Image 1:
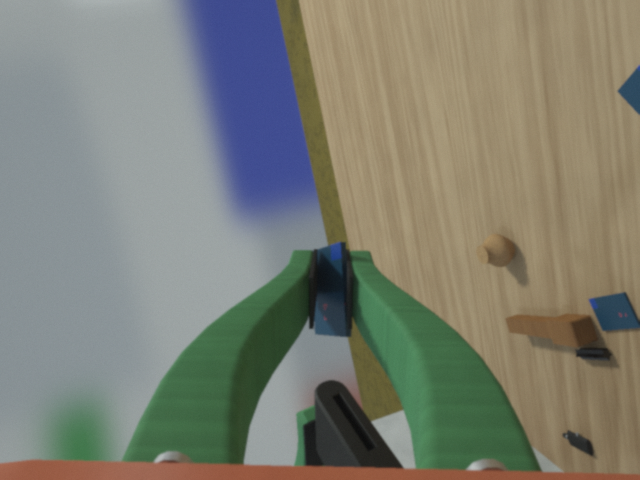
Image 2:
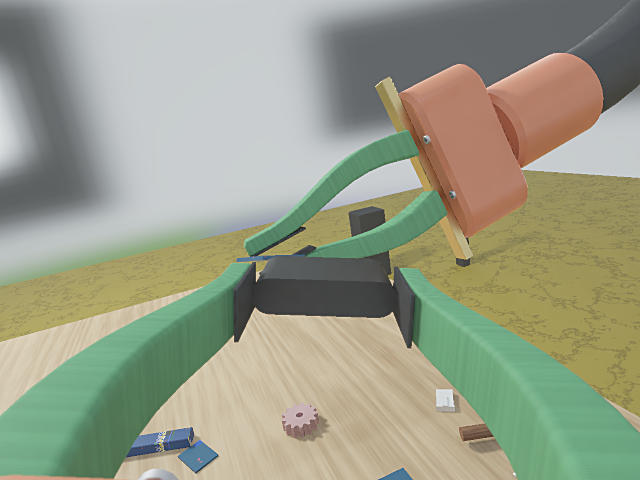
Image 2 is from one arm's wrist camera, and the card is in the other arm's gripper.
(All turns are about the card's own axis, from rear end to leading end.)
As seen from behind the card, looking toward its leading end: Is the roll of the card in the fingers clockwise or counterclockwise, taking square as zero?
counterclockwise

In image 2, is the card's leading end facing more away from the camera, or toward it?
toward

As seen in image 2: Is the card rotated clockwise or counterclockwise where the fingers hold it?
clockwise

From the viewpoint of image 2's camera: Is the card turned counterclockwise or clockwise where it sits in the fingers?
clockwise

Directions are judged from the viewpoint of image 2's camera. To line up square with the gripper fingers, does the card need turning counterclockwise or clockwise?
counterclockwise
